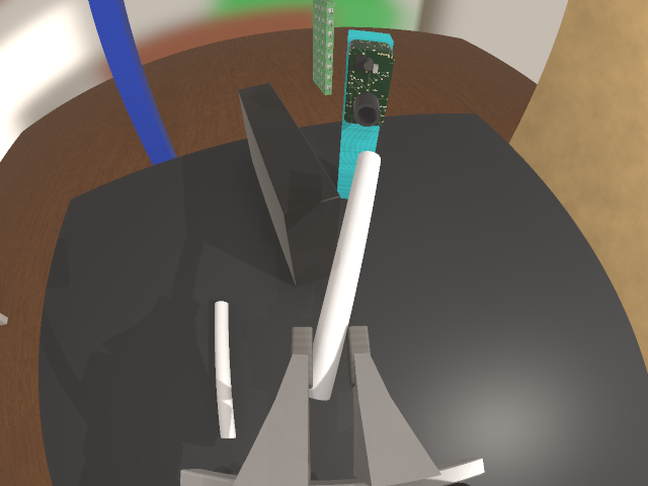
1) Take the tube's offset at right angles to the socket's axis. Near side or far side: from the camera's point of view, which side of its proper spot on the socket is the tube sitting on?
Near side
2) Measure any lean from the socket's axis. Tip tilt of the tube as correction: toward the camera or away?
As correction, the tip should be tilted 11° away from the camera.
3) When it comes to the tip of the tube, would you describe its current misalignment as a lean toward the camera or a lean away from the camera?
Toward
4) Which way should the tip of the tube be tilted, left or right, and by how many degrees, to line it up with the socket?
Left, 10 degrees
